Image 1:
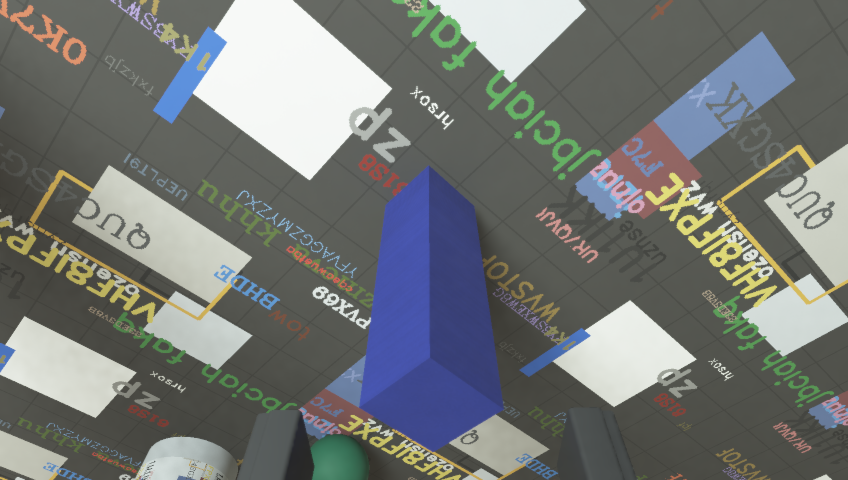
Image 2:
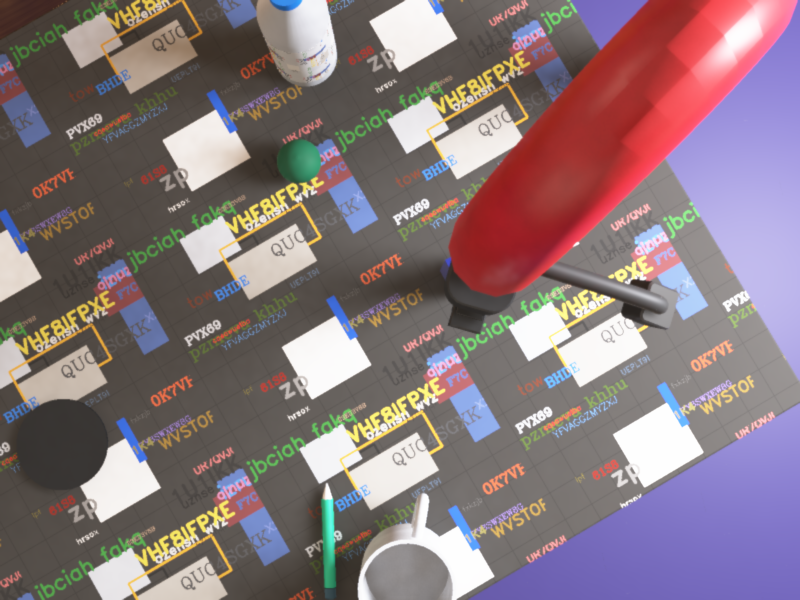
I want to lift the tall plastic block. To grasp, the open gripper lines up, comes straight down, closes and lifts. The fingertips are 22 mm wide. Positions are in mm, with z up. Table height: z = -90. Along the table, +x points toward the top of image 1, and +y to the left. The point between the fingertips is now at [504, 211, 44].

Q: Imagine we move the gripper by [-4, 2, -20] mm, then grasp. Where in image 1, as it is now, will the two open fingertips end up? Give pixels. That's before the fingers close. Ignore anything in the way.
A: [317, 388] and [538, 386]

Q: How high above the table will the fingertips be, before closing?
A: 114 mm

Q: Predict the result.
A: It's held firmly, and lifts cleanly.

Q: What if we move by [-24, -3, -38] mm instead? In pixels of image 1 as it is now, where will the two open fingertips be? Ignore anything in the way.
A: [347, 386] and [538, 384]

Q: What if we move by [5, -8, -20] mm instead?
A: [347, 369] and [577, 367]

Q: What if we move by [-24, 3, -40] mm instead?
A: [330, 381] and [519, 380]

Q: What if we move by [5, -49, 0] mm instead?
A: [497, 427] and [757, 425]
